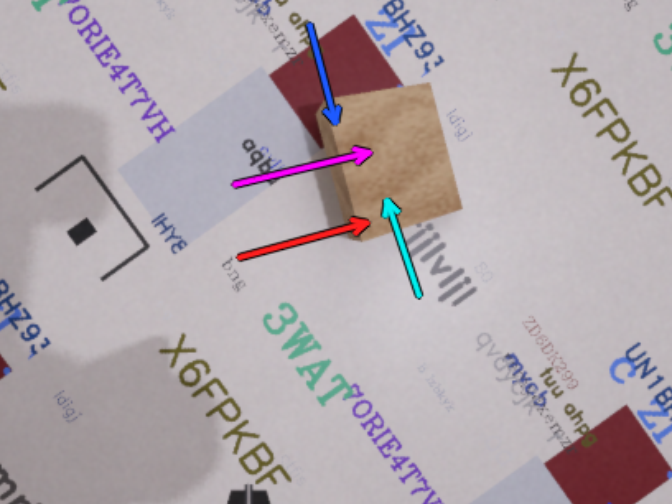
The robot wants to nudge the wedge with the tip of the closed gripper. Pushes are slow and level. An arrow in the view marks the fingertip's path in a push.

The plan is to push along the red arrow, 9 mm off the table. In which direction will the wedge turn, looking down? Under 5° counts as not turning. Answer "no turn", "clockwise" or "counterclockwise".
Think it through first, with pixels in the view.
The push goes from [239, 257] to [366, 223].
In the view, it goes mostly right.
The center of mass is at [378, 163].
The push's line passes below the center of mass.
Pushing right, below the center of mass, turns it counterclockwise.
Answer: counterclockwise
